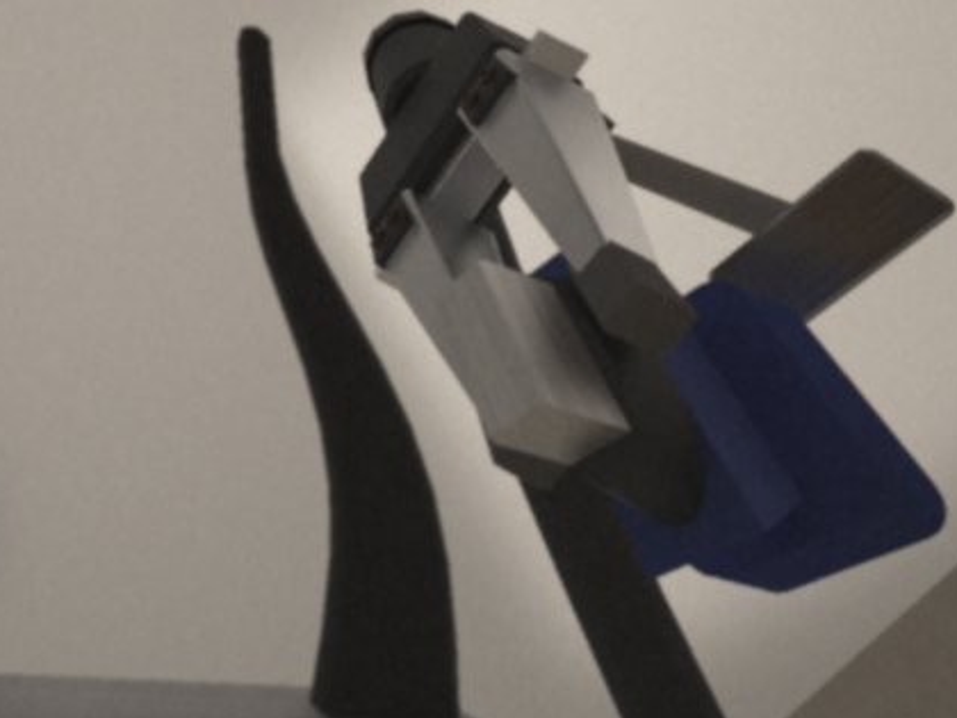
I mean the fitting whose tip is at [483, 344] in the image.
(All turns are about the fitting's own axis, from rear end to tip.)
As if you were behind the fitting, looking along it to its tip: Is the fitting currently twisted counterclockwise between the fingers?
yes
